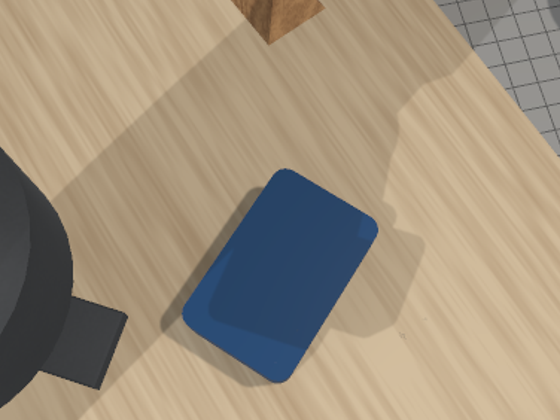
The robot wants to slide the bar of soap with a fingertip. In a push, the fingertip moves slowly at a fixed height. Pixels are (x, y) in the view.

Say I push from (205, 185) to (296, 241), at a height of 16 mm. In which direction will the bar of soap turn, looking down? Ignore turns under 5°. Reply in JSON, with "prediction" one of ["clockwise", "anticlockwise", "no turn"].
{"prediction": "clockwise"}
